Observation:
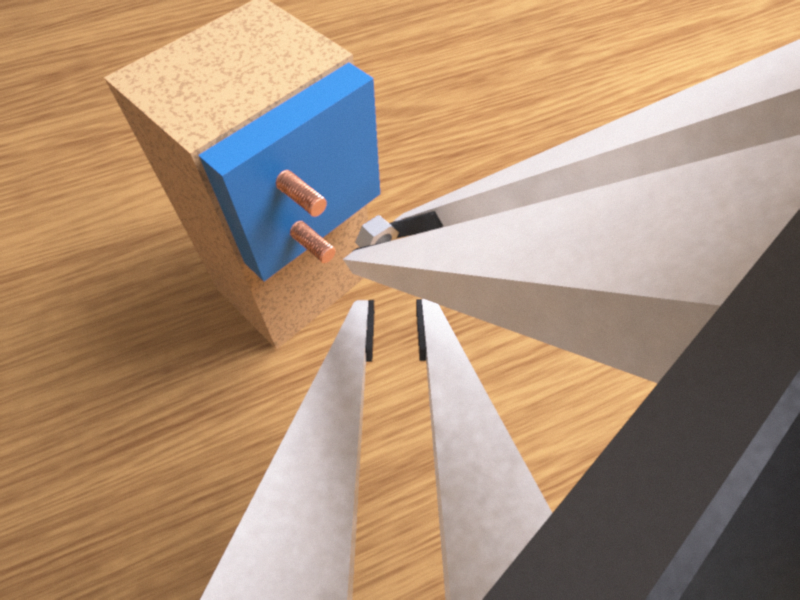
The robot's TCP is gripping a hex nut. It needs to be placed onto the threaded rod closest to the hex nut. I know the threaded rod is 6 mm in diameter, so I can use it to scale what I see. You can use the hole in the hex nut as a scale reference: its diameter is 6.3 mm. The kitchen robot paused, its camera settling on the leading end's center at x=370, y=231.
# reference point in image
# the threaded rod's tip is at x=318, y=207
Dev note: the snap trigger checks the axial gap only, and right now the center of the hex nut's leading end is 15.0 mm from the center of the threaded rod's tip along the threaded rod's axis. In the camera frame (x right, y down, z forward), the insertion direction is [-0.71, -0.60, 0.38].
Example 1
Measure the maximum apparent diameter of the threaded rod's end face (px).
21 px

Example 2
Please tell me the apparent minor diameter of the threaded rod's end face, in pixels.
12 px

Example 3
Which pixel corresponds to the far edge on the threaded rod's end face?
x=323, y=211

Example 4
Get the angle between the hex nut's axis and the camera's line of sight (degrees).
58.6 deg

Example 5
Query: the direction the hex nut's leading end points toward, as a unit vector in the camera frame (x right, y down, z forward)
[-0.65, -0.64, 0.41]

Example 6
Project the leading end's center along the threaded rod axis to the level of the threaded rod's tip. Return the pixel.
x=333, y=201

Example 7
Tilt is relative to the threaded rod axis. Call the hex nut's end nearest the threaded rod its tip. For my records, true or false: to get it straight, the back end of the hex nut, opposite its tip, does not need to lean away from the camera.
False

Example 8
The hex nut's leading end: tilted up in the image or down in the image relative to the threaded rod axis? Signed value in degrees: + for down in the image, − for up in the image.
-4.2

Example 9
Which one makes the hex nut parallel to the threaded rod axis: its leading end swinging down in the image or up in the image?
Down

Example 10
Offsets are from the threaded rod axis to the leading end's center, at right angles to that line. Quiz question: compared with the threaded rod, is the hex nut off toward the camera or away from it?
Away from it

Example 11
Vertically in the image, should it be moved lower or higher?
Lower

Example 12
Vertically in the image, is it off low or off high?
High
